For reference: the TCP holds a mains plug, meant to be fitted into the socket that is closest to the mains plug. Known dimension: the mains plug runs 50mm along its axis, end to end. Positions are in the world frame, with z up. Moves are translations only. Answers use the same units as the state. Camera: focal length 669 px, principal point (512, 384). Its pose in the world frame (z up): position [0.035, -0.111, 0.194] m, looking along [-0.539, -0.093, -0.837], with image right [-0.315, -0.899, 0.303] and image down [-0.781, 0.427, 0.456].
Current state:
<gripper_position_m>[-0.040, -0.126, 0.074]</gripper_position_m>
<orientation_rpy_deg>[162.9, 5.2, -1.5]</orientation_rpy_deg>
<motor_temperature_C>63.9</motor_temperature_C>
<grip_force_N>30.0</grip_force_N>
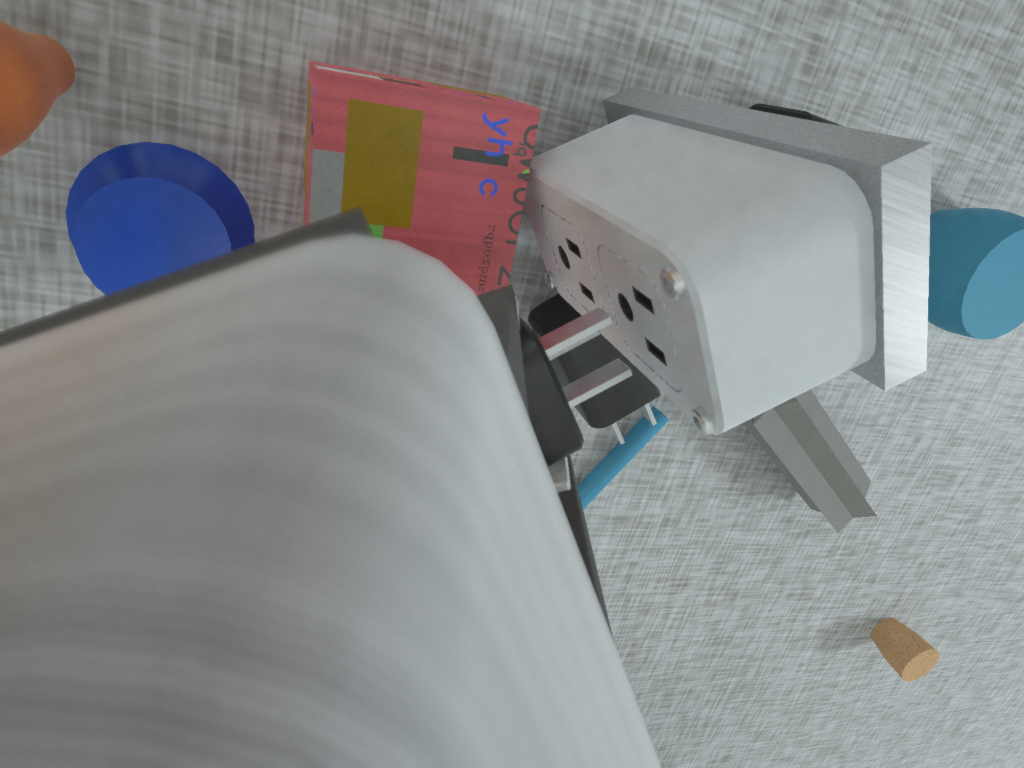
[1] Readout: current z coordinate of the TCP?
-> 0.074

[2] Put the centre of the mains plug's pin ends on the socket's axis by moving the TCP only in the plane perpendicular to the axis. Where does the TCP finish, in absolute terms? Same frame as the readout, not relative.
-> [-0.040, -0.126, 0.074]
